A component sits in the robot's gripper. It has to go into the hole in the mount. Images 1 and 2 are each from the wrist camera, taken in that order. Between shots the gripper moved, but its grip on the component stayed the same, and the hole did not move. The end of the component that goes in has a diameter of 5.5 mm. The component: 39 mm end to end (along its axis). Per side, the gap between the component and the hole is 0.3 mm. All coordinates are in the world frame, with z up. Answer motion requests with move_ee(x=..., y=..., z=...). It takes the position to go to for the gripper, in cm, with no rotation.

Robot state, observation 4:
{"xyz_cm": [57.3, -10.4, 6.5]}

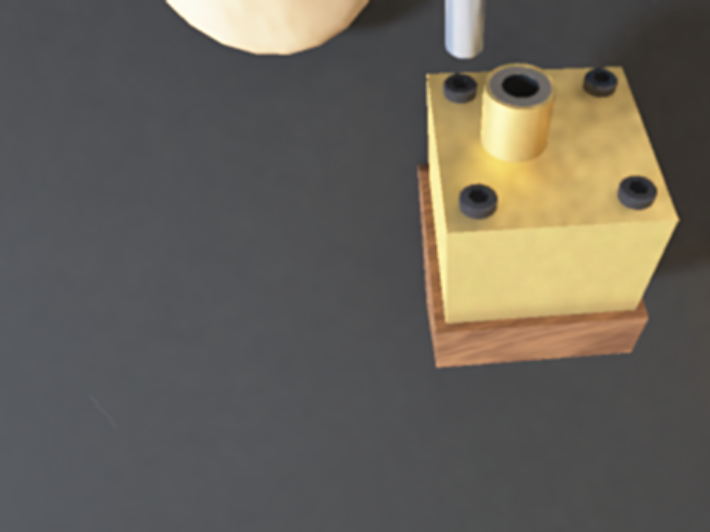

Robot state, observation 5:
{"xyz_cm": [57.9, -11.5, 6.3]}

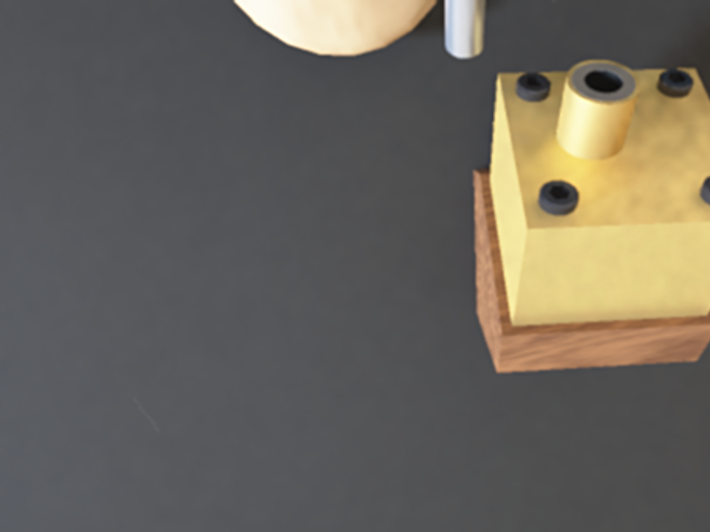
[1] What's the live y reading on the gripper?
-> -11.5
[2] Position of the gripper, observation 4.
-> [57.3, -10.4, 6.5]
